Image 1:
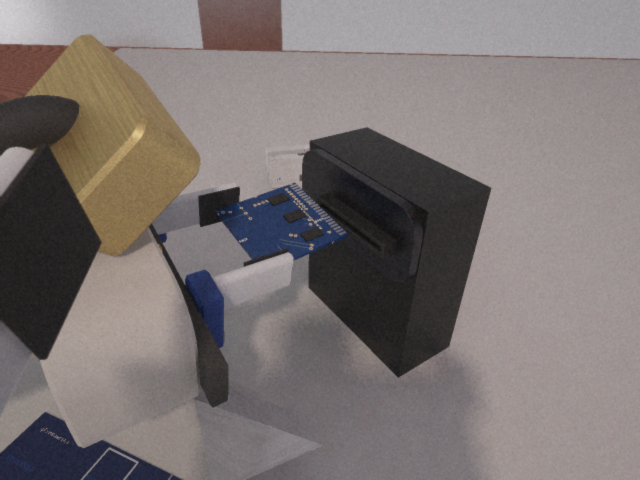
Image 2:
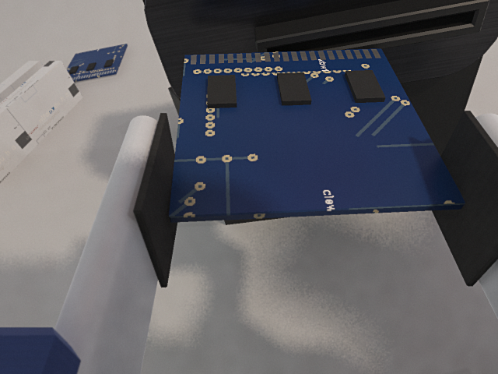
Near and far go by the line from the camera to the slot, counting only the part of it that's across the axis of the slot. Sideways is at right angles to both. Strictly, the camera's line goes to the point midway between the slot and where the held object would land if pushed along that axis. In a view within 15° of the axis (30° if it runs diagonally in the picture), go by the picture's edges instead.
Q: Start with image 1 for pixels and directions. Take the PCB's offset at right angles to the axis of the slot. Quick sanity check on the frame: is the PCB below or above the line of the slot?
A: Above

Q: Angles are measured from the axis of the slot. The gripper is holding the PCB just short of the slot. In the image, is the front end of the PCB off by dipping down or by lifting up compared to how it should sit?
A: up

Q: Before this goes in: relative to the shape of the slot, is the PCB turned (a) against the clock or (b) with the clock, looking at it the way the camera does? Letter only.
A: b

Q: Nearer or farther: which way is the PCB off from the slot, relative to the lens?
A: Farther
